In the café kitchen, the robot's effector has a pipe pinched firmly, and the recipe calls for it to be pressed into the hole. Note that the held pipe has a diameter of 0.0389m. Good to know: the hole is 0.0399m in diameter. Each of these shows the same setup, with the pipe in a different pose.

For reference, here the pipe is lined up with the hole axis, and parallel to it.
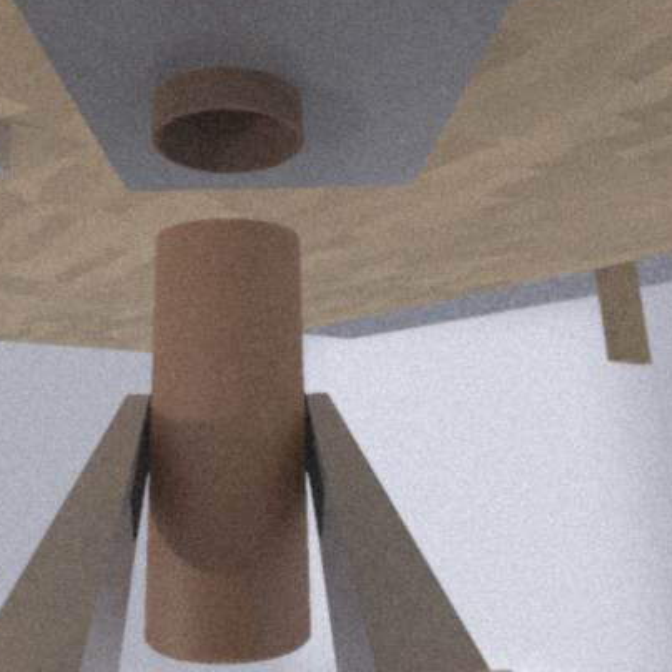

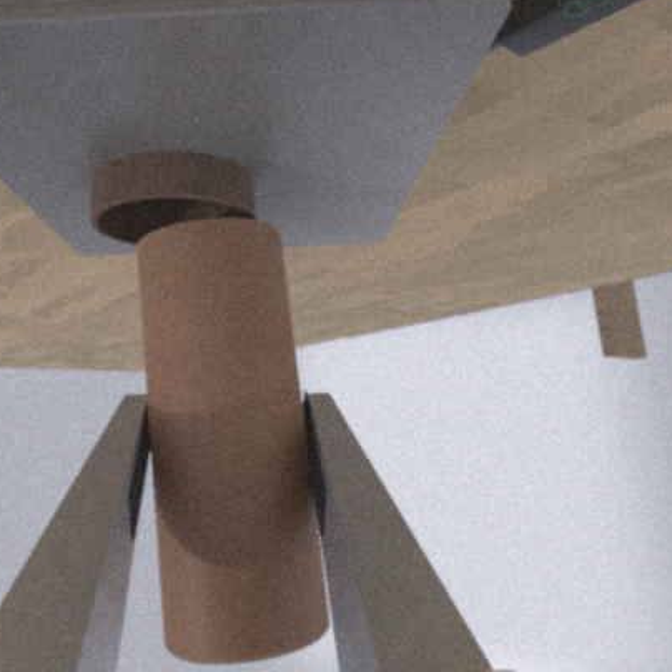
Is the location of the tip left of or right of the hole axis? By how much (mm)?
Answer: 9 mm right

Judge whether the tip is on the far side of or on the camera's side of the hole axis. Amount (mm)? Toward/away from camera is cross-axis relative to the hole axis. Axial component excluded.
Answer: 6 mm to the far side

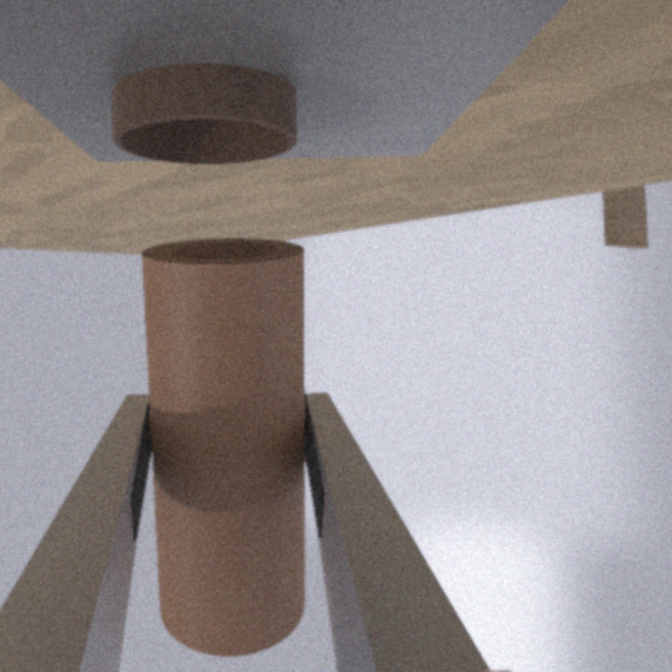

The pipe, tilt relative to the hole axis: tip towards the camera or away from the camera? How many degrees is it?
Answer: 14.8 degrees towards

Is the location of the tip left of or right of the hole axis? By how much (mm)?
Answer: 4 mm right

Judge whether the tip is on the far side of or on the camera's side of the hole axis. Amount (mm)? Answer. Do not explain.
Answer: 5 mm to the far side

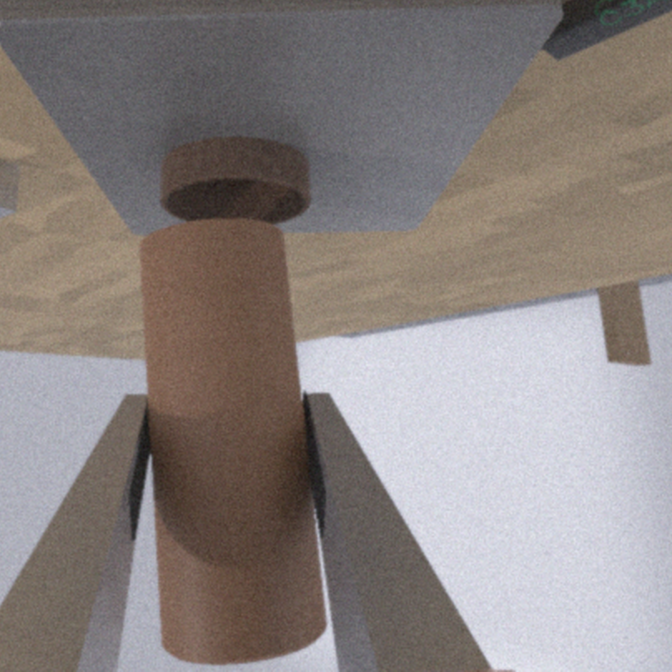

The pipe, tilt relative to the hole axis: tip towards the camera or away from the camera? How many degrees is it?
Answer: 0.1 degrees towards

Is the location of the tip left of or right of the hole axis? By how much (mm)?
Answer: 7 mm left

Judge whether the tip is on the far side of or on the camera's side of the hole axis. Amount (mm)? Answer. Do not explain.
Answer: 8 mm to the camera's side
